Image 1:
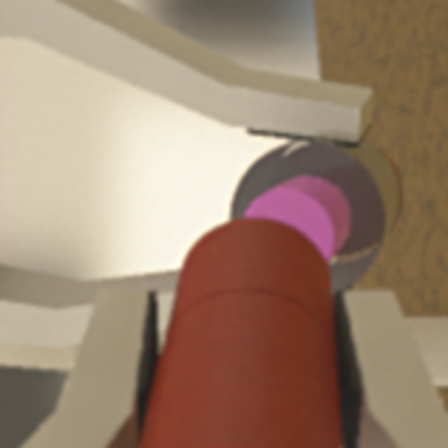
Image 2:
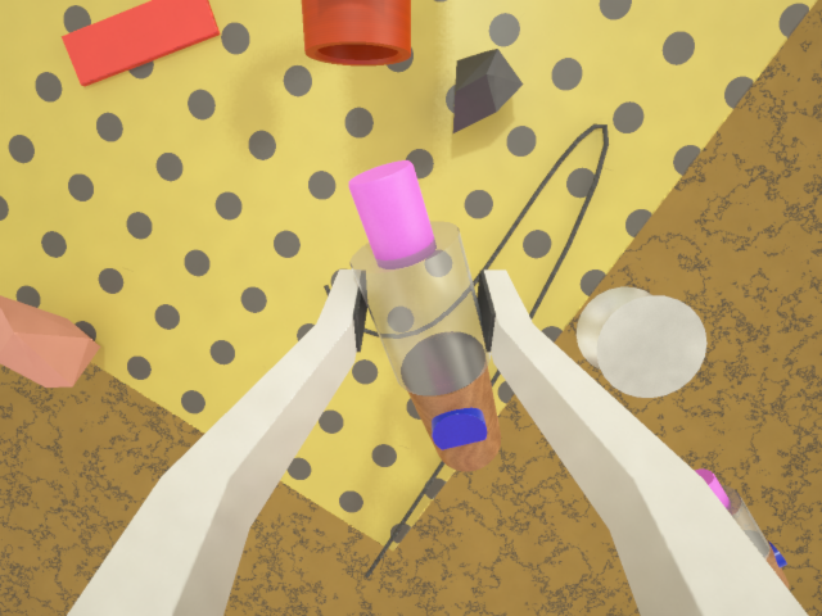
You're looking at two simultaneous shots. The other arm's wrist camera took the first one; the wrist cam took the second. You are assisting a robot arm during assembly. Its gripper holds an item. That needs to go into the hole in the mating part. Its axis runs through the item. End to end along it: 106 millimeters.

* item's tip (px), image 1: (287, 236)
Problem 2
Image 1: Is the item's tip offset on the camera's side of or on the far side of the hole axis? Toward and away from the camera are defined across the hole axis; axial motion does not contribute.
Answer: far side
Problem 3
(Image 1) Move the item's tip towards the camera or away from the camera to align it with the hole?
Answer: towards
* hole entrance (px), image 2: (358, 55)
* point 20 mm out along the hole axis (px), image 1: (258, 233)
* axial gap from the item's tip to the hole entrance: 27.4 mm
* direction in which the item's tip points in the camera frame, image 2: [-0.29, -0.84, -0.46]
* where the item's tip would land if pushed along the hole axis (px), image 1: (285, 308)
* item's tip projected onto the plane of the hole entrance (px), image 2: (377, 60)
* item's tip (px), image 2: (379, 172)
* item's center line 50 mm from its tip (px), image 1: (323, 206)
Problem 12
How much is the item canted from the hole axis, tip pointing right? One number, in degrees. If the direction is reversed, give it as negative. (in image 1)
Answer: -10
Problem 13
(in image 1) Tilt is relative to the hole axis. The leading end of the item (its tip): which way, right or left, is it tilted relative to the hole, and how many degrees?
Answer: Left, 10°
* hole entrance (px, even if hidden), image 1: (254, 286)
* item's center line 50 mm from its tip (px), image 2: (428, 320)
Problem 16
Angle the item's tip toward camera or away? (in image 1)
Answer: away
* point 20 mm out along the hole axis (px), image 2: (361, 142)
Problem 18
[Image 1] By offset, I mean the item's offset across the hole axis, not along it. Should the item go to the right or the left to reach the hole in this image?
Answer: The left
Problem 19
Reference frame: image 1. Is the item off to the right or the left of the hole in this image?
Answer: The right
